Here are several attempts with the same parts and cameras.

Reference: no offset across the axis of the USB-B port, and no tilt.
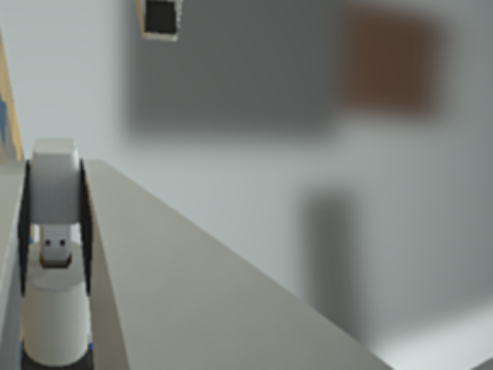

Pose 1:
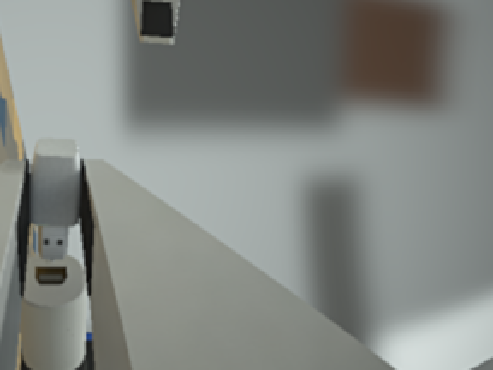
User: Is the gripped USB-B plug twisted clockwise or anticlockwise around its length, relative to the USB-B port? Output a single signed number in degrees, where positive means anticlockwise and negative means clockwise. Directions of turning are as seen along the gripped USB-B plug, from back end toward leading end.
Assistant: 0

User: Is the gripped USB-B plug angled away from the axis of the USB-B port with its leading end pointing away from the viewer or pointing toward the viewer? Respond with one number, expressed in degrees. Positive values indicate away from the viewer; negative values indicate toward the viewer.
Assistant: 2

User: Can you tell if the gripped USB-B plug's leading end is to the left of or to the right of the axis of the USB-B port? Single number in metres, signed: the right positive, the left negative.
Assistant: 0.0006

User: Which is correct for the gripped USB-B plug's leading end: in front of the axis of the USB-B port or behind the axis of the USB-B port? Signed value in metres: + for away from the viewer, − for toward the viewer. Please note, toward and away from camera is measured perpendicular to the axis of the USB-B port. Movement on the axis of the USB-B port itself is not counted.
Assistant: 0.0013
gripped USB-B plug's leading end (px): (52, 251)
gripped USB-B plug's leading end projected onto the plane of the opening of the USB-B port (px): (53, 272)

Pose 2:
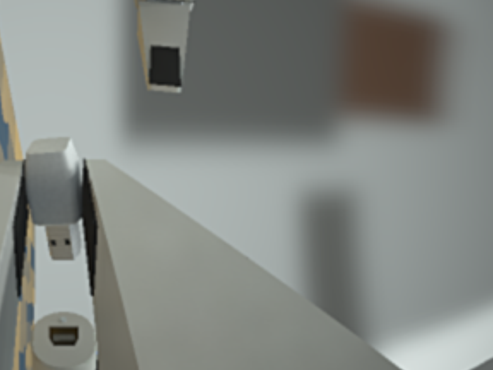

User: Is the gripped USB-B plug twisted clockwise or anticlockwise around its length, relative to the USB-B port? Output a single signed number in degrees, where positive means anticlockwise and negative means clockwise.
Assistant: -9

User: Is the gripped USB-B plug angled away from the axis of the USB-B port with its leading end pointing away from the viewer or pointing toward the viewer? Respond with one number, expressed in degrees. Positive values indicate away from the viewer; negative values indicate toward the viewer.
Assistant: -1

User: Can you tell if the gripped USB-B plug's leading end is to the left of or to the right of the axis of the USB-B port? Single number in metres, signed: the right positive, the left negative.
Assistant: 0.0001

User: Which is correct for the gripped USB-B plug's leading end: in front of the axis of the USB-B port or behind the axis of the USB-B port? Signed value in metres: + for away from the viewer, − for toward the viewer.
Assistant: 0.0036
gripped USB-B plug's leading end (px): (65, 253)
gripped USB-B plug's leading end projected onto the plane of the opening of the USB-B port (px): (64, 327)

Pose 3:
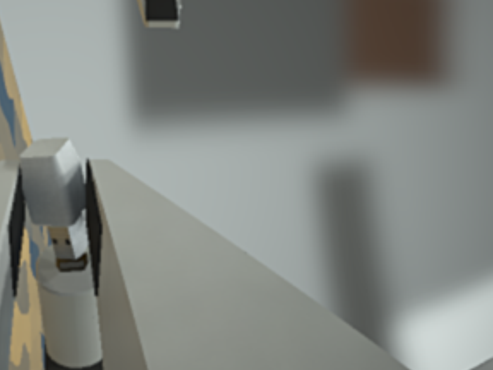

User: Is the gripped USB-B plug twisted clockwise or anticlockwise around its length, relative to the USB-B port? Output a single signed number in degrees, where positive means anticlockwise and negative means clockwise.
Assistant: -23

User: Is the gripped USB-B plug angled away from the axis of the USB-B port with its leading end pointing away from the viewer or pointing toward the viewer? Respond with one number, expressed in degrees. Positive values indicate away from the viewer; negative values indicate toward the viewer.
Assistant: 0

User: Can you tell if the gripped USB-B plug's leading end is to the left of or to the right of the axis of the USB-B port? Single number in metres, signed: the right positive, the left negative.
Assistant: 0.0000

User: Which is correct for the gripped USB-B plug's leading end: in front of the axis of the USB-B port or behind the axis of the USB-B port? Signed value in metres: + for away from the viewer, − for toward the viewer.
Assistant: 0.0015
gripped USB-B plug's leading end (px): (70, 250)
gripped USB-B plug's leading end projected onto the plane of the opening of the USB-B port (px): (71, 258)

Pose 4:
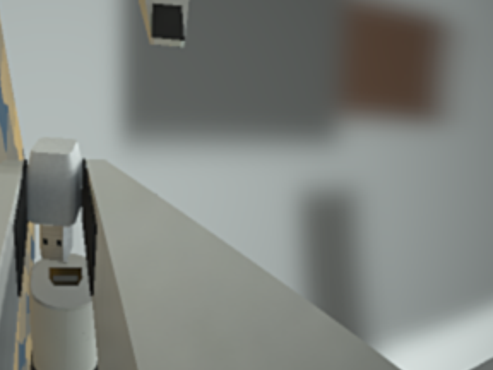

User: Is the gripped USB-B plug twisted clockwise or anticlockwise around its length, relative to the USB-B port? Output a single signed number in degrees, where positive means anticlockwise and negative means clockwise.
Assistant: -12

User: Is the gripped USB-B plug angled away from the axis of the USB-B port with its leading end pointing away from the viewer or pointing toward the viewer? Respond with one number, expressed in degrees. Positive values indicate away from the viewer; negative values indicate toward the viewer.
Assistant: 0

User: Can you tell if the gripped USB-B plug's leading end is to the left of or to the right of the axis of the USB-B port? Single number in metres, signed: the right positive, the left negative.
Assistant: -0.0027

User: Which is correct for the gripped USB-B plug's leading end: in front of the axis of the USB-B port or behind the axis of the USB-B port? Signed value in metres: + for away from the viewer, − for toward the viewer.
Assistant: 0.0042
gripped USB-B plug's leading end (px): (55, 252)
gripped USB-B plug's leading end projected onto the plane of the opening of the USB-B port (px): (55, 266)

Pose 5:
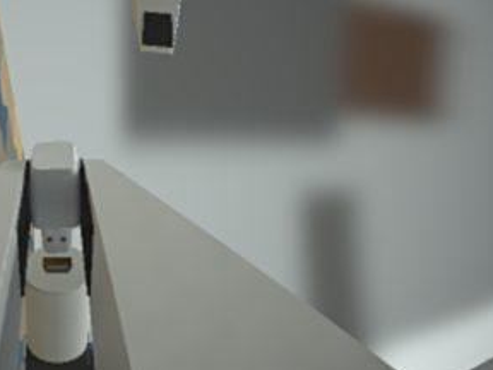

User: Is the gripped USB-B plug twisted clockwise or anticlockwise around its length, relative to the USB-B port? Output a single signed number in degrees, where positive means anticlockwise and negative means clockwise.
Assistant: 0

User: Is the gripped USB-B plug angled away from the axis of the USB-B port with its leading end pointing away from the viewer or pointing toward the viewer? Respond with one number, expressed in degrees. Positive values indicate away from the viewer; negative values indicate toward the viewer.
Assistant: 15

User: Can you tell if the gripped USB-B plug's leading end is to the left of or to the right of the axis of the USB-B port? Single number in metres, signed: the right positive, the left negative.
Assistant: -0.0001

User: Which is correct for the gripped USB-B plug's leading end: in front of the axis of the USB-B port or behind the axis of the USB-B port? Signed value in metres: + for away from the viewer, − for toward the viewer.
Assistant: -0.0028
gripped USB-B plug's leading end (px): (56, 243)
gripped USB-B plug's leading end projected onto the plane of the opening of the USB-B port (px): (57, 270)

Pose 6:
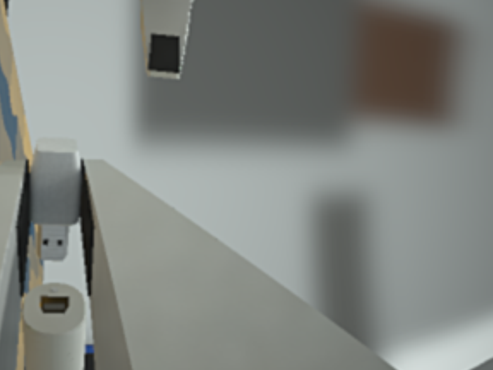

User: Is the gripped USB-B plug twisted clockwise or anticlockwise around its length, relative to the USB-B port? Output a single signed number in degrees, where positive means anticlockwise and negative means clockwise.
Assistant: 2

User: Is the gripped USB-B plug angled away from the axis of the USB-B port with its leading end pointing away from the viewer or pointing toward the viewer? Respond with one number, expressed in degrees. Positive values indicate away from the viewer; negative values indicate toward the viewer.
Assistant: -1

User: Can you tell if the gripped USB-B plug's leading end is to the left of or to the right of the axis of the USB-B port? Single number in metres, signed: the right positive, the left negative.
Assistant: -0.0005

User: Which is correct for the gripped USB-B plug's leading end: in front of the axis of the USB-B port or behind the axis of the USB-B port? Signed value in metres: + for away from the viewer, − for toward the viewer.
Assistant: -0.0041
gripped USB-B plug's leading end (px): (51, 253)
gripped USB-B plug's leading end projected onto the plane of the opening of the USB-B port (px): (52, 313)

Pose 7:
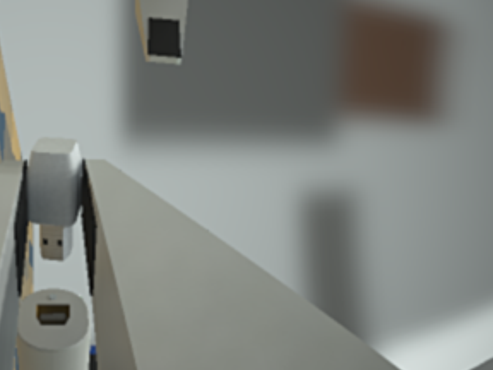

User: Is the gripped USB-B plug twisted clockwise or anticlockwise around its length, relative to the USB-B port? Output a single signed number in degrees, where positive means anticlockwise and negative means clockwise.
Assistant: -11

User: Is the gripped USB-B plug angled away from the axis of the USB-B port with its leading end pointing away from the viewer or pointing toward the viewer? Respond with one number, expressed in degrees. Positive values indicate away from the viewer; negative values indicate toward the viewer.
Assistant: 0

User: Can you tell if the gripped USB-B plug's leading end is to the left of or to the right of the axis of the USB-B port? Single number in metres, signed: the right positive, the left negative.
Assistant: 0.0007

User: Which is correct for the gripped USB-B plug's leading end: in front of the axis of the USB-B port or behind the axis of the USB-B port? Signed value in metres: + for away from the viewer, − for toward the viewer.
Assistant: 0.0110
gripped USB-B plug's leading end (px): (55, 252)
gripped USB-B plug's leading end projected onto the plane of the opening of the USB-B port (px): (55, 287)
